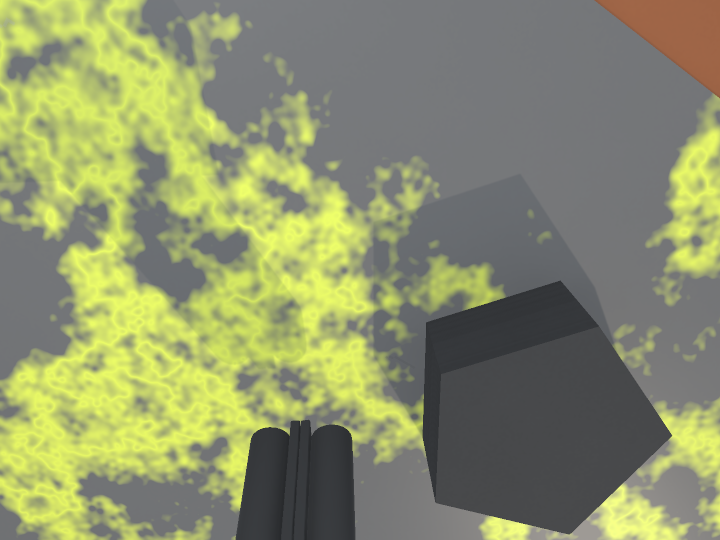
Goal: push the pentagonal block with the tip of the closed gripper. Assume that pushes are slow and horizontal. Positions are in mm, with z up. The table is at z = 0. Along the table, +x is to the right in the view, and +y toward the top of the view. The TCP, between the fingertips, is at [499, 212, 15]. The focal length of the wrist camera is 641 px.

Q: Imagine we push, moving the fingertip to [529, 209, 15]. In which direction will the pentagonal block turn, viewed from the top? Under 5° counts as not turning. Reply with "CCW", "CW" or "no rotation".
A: CCW
